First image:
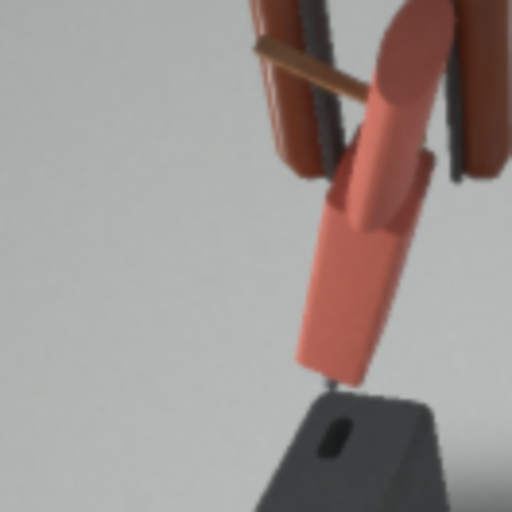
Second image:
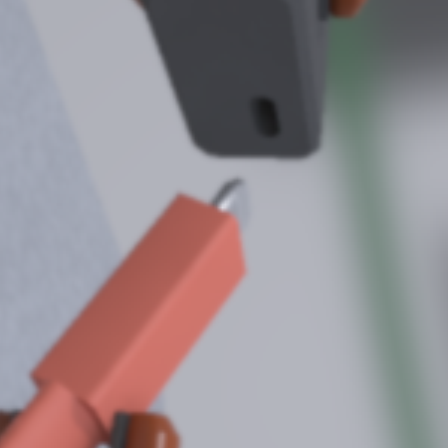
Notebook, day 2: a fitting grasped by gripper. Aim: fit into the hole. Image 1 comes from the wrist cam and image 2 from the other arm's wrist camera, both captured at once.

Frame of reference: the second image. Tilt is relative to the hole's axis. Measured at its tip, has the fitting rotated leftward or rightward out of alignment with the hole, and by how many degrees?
Rightward, 26°
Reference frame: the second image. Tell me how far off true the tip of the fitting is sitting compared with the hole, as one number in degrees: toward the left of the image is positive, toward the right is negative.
-26°
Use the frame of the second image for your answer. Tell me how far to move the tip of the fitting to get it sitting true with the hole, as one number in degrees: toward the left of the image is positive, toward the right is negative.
26°
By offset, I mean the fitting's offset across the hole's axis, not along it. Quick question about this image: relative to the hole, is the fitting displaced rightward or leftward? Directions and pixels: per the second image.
It's displaced leftward.
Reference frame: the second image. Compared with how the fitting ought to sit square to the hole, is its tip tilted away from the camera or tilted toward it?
Away from the camera
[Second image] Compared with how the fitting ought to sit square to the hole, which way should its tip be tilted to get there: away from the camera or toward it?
Toward it
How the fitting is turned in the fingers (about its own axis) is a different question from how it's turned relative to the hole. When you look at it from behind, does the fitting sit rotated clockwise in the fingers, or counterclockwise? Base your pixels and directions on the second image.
clockwise
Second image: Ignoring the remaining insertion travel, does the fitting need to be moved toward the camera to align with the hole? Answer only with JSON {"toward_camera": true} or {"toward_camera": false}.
{"toward_camera": true}
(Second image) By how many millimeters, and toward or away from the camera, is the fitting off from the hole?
1.1 mm away from the camera.
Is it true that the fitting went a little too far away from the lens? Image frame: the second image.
Yes
